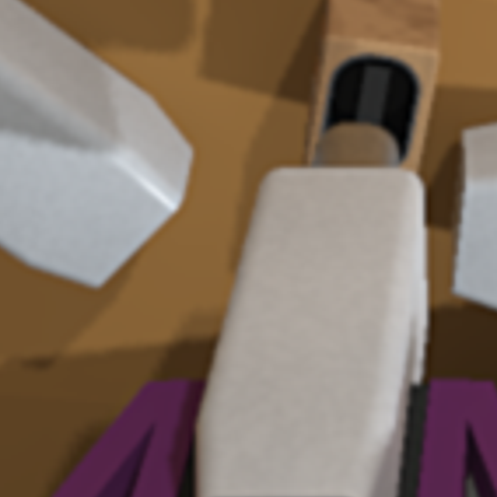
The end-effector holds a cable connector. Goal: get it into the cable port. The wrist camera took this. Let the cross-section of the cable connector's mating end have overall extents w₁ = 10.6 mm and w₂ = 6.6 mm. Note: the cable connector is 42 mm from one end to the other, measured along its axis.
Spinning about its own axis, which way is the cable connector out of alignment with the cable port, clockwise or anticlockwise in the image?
It's out anticlockwise.

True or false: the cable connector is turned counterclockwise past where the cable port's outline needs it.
True

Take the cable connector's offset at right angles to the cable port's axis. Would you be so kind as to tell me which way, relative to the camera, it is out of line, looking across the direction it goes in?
Away from the camera

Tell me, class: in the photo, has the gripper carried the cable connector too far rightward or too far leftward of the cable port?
It has carried it too far leftward.

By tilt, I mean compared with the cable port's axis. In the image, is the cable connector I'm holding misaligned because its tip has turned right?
Yes
